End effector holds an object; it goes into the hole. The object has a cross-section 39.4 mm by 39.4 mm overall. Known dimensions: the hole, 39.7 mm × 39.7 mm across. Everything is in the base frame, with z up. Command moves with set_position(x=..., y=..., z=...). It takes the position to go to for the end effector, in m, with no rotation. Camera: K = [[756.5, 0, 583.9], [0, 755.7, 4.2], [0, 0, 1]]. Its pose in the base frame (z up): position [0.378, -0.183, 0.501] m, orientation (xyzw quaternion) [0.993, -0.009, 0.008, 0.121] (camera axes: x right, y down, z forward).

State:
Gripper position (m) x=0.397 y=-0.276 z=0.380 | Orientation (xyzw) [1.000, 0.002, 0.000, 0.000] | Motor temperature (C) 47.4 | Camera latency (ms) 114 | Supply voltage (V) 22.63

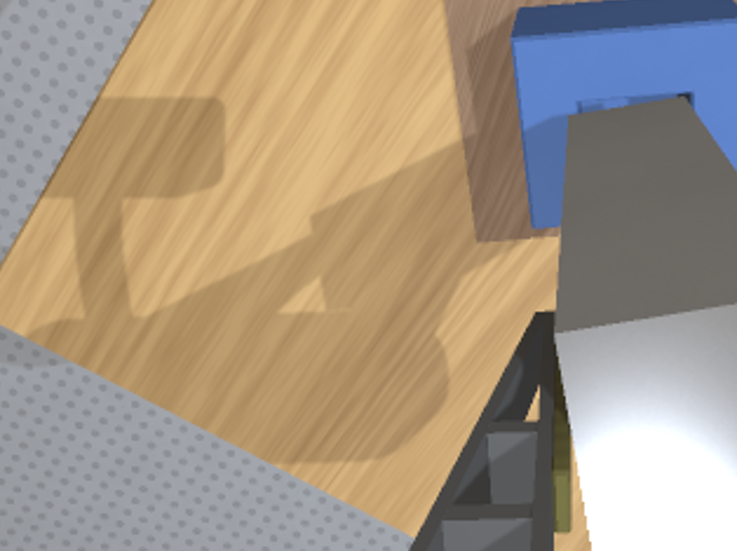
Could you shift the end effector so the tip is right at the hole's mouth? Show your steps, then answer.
Now at x=0.397 y=-0.276 z=0.380
Move by x=0.002 y=-0.002 z=-0.014
x: 0.397 + 0.002 = 0.399
y: -0.276 - 0.002 = -0.278
z: 0.380 - 0.014 = 0.366
=> set_position(x=0.399, y=-0.278, z=0.366)
